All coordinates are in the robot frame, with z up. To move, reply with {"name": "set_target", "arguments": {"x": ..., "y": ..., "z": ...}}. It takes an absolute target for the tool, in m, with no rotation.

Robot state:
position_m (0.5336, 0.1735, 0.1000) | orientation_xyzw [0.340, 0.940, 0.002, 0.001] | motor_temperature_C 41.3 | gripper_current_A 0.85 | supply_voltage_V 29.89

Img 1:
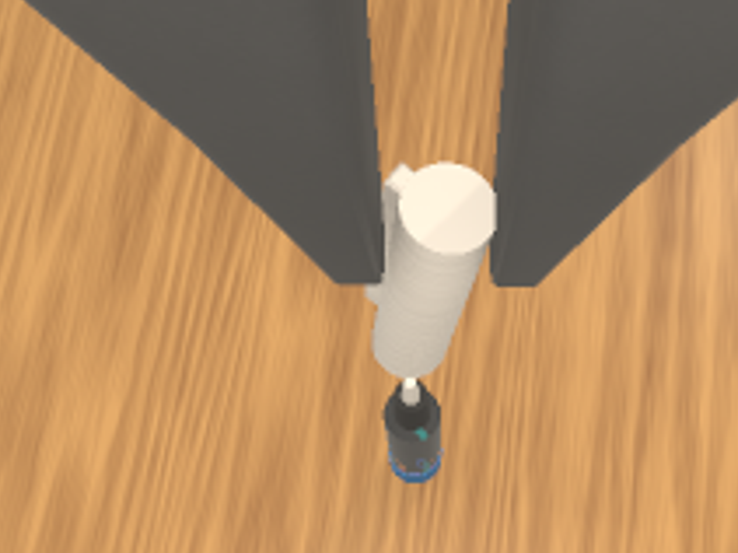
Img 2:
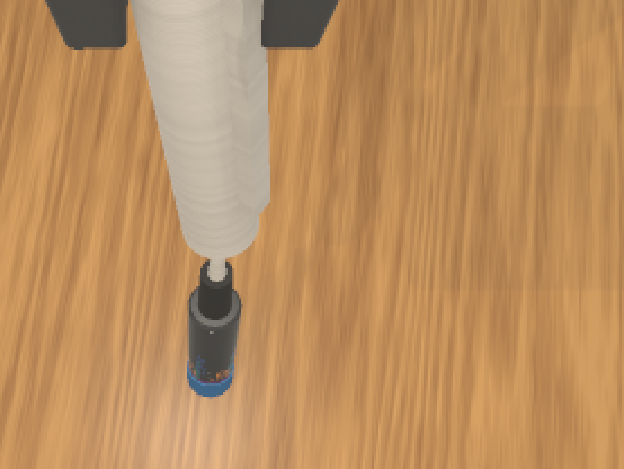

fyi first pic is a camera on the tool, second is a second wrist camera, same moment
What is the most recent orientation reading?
[0.340, 0.940, 0.002, 0.001]
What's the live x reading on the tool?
0.5336 m
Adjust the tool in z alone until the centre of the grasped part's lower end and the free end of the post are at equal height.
{"name": "set_target", "arguments": {"x": 0.5336, "y": 0.1735, "z": 0.0891}}
